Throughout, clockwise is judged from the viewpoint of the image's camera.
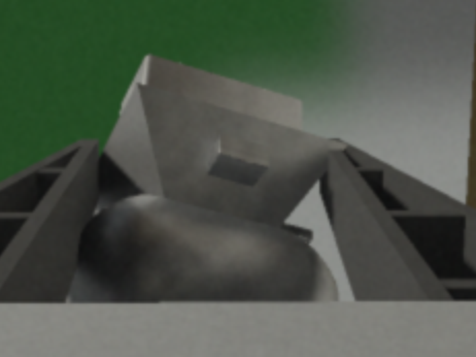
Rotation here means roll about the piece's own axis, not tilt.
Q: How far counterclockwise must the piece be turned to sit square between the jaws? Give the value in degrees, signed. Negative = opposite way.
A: 21
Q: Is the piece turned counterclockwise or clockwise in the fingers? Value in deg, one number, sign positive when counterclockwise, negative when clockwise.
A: -21
